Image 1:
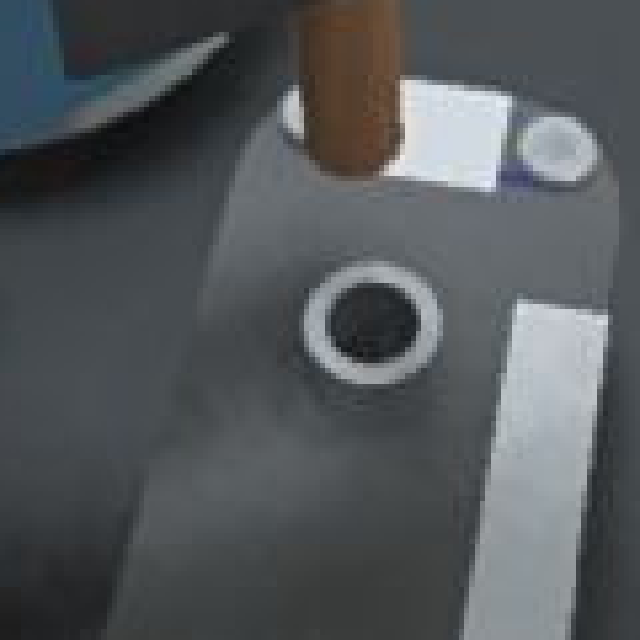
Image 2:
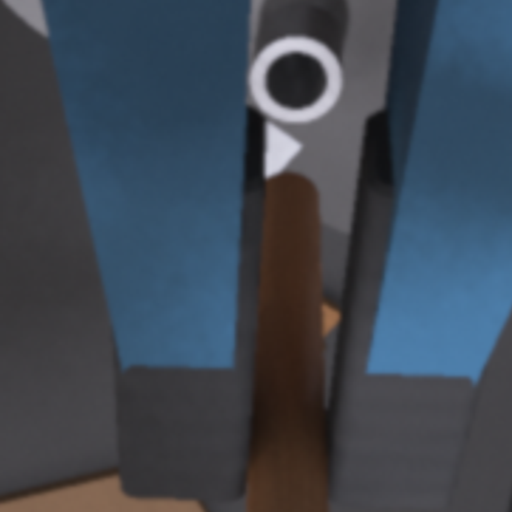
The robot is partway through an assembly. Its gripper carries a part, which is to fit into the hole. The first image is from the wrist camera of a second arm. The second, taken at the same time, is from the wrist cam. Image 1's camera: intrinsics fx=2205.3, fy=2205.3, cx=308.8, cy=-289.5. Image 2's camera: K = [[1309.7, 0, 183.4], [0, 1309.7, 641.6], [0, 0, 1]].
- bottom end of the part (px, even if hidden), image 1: (354, 143)
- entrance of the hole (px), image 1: (372, 322)
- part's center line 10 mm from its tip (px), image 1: (346, 37)
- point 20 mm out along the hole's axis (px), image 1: (367, 150)
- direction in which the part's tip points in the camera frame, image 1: [0.06, 0.77, 0.64]
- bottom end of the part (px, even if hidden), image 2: (286, 197)
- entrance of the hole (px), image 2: (295, 81)
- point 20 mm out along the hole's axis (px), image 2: (286, 197)
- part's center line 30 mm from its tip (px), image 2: (287, 421)
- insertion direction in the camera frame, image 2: [0.10, -0.81, 0.58]
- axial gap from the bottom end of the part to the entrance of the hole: 2.1 cm
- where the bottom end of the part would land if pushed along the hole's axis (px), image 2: (296, 73)
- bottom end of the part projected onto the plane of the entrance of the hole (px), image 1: (361, 326)
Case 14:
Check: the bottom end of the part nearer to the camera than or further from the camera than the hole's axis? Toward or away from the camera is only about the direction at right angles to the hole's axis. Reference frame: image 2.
nearer
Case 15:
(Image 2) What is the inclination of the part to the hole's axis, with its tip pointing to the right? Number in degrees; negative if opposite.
-3
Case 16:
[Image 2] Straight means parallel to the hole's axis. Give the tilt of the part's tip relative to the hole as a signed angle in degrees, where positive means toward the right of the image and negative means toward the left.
-3°
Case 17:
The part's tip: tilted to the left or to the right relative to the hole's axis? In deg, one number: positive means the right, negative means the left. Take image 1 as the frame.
+1
